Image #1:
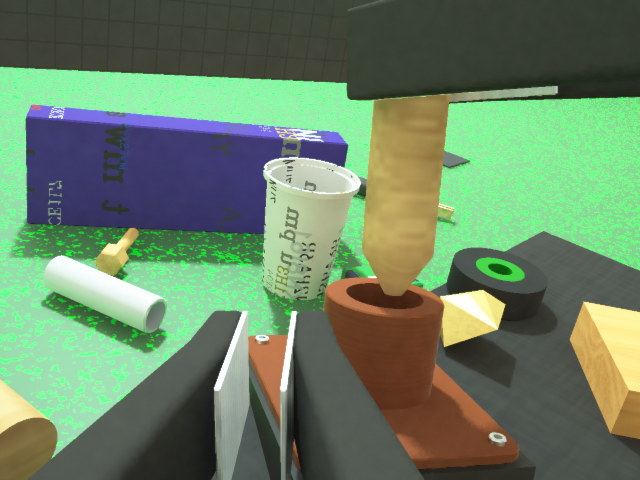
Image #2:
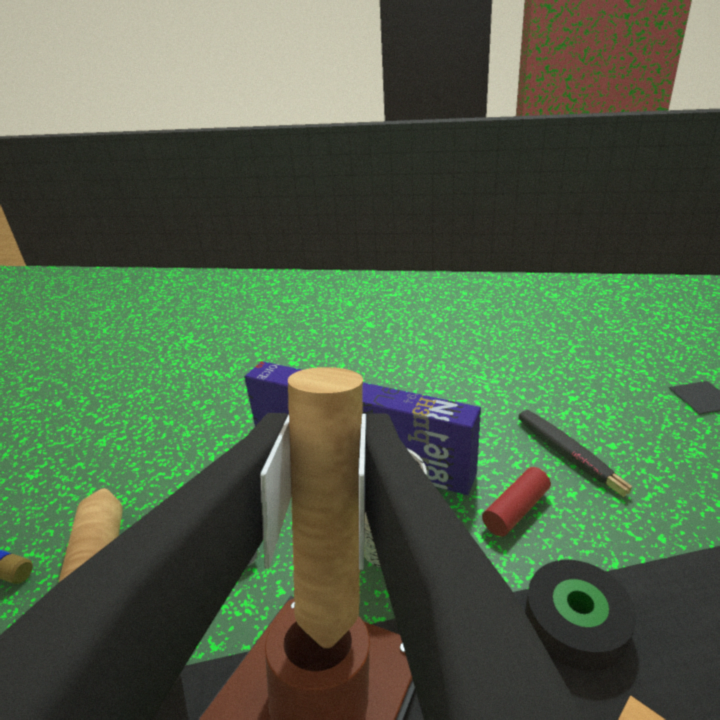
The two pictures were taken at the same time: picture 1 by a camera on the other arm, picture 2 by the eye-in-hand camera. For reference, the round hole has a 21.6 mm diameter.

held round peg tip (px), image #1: (393, 293)
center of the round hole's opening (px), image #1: (384, 295)
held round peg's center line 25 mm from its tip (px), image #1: (401, 205)
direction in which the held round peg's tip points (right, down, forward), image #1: [-0.07, 0.98, 0.19]
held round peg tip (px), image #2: (327, 641)
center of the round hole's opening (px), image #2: (317, 640)
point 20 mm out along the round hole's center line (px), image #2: (316, 591)
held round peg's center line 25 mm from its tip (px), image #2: (326, 575)
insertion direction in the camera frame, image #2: [-0.02, 0.93, 0.36]
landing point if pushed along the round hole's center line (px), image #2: (327, 642)
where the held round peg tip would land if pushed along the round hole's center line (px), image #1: (393, 294)

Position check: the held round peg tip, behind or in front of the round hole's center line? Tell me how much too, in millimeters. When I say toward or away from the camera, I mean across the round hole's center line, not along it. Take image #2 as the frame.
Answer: 0.7 mm in front

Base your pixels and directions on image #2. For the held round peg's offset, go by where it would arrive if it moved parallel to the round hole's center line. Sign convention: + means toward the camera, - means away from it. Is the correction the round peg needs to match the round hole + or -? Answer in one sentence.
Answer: The correction is -.

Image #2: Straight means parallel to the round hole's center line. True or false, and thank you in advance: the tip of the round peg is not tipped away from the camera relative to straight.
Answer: True

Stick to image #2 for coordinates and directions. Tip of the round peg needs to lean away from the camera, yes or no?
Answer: Yes

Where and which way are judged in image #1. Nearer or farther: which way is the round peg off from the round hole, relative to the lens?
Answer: Farther

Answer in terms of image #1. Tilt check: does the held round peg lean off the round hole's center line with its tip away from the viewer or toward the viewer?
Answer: toward

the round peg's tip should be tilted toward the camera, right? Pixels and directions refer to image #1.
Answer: no
